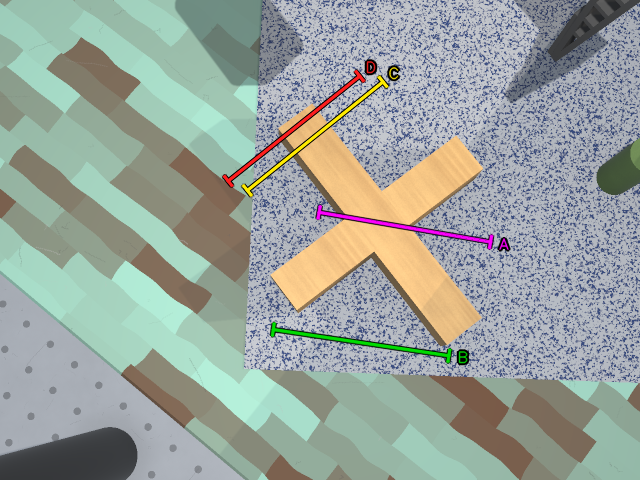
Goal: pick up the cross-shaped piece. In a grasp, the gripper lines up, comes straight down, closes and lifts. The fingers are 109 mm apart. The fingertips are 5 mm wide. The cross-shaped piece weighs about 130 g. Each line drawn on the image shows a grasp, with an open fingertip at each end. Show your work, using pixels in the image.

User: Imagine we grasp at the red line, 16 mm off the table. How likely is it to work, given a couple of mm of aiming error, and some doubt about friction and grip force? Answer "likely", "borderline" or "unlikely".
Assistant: Open fingertips: (228, 180) and (359, 76)
Way in: clear.
The fingers overlap it by 12 mm from their tips.
Width at the pads: 26 mm
Once gripped, the pads press on it head-on.
Weight: about 130 g
Center of mass: (376, 225), 82 mm horizontally from the middle of where it's gripped
The pads can hold that.
Answer: likely
